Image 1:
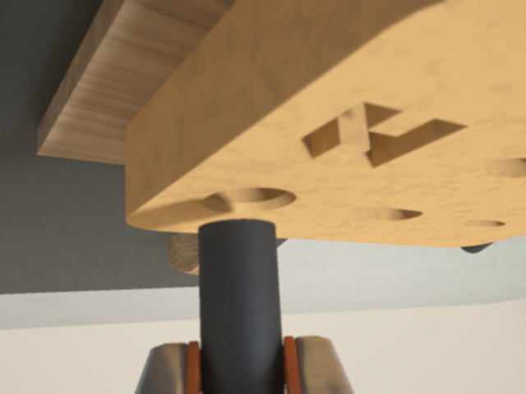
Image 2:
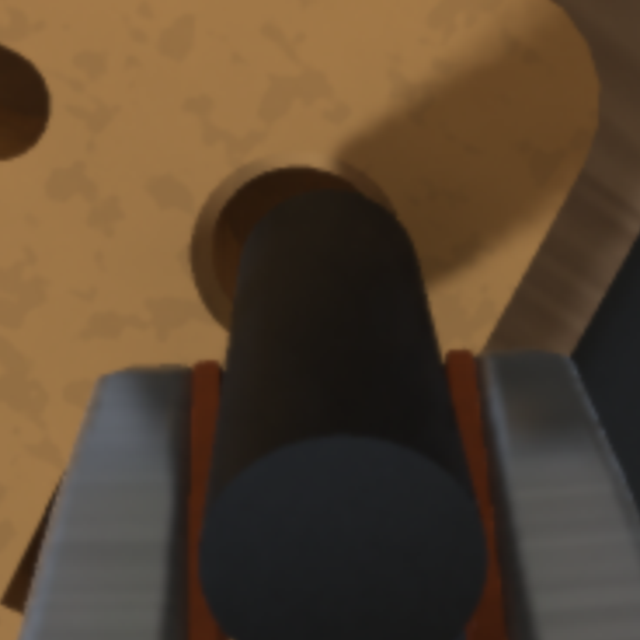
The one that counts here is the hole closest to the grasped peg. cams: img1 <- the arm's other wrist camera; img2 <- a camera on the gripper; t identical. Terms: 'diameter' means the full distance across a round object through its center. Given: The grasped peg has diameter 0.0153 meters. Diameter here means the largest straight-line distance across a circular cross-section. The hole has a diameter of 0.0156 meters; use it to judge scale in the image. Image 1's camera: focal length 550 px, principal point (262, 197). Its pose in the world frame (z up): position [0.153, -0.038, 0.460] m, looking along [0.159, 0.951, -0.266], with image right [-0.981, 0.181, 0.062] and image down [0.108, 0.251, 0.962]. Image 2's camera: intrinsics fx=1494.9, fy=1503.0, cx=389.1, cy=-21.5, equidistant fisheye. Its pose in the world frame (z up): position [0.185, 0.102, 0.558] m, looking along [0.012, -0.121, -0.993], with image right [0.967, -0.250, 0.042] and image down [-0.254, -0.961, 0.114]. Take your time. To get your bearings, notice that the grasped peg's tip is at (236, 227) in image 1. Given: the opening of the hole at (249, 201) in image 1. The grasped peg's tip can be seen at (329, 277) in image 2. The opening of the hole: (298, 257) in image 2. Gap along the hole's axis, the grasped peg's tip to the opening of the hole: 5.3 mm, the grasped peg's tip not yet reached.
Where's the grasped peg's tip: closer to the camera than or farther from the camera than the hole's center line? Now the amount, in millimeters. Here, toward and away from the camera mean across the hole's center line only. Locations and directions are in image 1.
closer, 0.3 mm
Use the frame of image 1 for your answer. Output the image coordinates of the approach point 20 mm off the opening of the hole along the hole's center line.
(254, 302)
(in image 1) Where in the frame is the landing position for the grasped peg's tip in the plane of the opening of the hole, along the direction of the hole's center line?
(235, 201)
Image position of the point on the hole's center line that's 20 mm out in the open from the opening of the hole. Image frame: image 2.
(293, 335)
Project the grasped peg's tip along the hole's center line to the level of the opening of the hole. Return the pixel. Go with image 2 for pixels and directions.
(328, 258)
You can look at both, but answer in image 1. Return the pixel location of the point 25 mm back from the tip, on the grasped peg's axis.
(242, 360)
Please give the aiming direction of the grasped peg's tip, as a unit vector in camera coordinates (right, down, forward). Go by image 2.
[-0.05, -0.11, 0.99]
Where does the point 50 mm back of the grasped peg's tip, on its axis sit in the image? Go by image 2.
(343, 565)
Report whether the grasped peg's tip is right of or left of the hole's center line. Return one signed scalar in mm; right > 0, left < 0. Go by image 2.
2.7
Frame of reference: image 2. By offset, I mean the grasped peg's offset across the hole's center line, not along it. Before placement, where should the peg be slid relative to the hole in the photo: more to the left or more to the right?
It should be slid more to the left.
